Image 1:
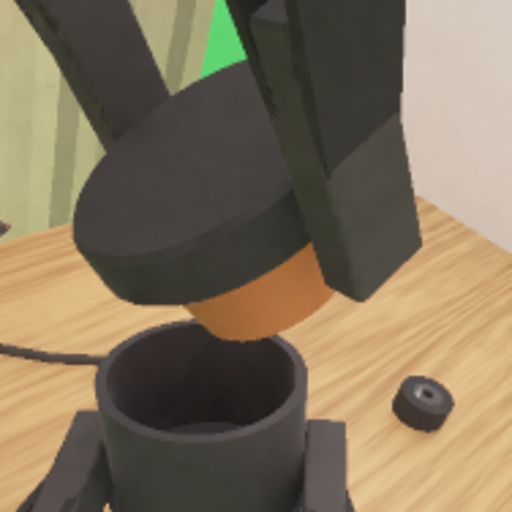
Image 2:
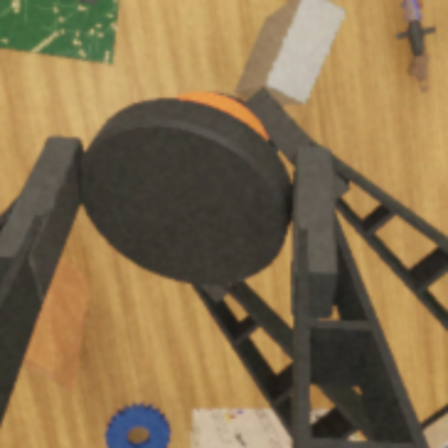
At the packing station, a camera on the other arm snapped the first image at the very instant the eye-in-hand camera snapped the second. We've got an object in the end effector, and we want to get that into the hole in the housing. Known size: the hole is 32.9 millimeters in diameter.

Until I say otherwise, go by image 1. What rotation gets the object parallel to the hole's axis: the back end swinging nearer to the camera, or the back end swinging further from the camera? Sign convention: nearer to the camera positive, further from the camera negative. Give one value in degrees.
-8
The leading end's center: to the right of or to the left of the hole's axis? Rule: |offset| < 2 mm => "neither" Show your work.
Leading end at (274, 277), hole at (201, 374)
Gap along the axis ≈ 15.2 mm
Pushed straight in, it lands at (273, 355)
Its miss has a component of 72.5 px to the right
Scale that way ≈ 5.69 px/mm
Offset = 72.5 / 5.69 = 12.7 mm
Answer: Right
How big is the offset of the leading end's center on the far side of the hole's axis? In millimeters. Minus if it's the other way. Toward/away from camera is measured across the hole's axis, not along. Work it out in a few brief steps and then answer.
Image 1: leading end at (274, 277), hole at (201, 374)
Image 2: leading end at (210, 144), hole at (201, 182)
Let g be the gap along the axis, d the offset away from image 1's camera, and s the offset to the right in image 1
s ≈ 12.7 mm
In image 1 it looks 15.1 mm out along the axis: 0.82 g + 0.57 d - 0.03 s = 15.1
In image 2 it looks -1.7 mm across the axis (right is positive): -0.96 d + 0.27 s = -1.7
Solving: g = 15.2 mm, d = 5.3 mm
Answer: +5.3
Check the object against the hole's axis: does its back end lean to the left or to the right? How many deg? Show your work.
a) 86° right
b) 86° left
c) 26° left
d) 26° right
Leading end at (274, 277)
20 mm back along its center line: (216, 174)
If it were straight, that would be at (275, 151)
The difference has a component of 59.5 px to the left
At about 6.86 px/mm, that's 59.5 / 6.86 = 8.7 mm
Its back end leans asin(8.7 / 20) = 26° that way, so its leading end points to the right
Answer: c
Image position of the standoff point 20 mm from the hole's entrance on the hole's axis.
(194, 267)
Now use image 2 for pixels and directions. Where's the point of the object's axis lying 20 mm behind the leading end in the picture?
(185, 199)
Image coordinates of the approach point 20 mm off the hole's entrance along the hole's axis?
(191, 204)
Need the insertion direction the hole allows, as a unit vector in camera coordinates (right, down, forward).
[0.06, -0.33, 0.94]
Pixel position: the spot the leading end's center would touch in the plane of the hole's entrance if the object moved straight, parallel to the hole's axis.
(216, 132)
